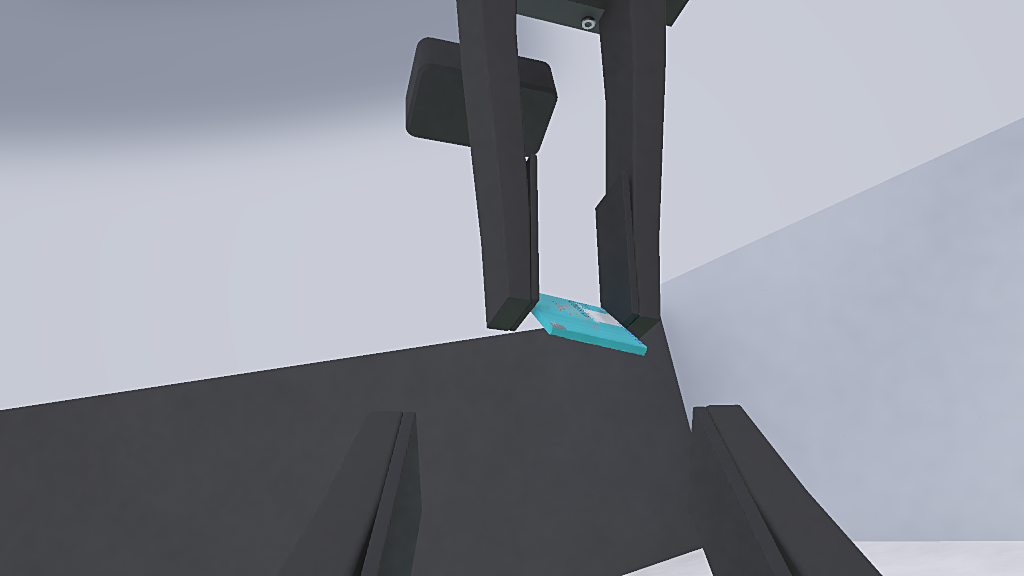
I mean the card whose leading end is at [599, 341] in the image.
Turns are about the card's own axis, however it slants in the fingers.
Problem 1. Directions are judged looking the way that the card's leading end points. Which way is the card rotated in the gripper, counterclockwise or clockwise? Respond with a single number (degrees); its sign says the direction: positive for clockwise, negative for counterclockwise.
-4.8
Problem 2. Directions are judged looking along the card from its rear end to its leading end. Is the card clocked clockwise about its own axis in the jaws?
no
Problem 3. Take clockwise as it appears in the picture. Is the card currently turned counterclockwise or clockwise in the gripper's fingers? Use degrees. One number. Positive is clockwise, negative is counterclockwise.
+4.8
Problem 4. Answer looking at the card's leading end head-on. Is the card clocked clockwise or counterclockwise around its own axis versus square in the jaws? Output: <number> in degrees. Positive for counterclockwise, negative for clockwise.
-4.8
